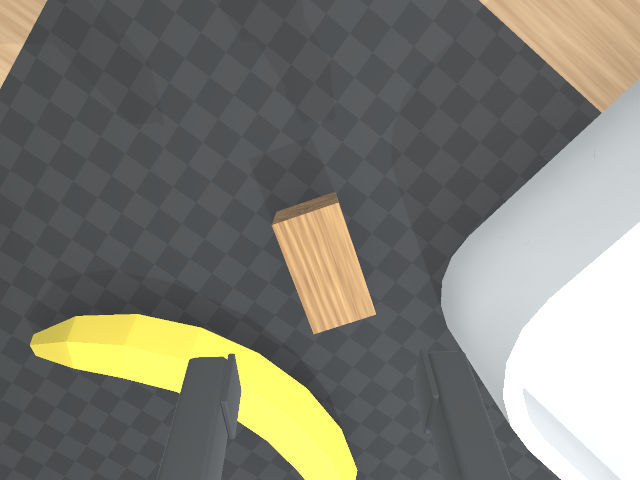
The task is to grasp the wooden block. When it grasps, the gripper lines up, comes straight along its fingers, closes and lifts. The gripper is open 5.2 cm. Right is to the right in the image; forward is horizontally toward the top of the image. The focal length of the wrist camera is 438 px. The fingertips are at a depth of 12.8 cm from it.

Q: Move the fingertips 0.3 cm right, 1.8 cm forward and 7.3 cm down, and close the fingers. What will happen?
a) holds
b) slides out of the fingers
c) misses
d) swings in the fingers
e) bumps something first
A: a

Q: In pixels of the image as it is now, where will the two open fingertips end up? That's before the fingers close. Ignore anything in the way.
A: [268, 242] and [386, 239]

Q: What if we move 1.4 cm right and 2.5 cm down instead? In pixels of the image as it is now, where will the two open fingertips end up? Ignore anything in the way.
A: [291, 330] and [440, 327]

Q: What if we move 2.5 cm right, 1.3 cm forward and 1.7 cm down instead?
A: [322, 304] and [482, 300]

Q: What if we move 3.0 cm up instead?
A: [217, 447] and [446, 440]

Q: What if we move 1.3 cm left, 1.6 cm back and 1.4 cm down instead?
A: [207, 390] and [363, 386]
